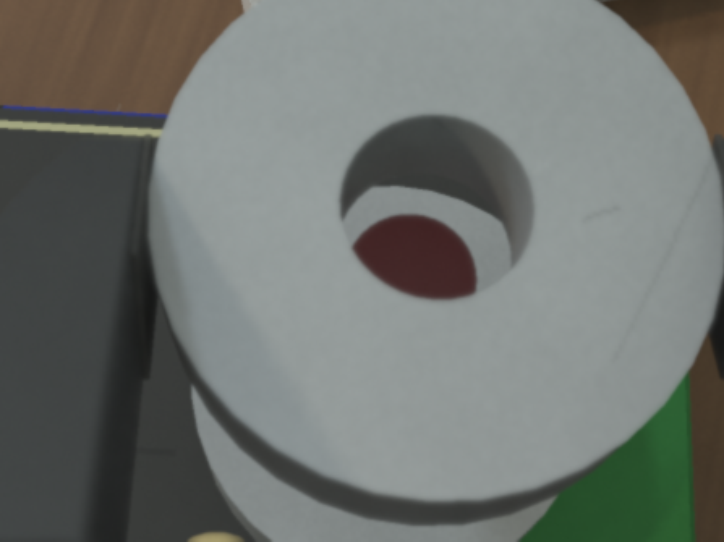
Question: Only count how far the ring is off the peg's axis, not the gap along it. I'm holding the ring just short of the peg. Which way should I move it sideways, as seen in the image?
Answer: Left.
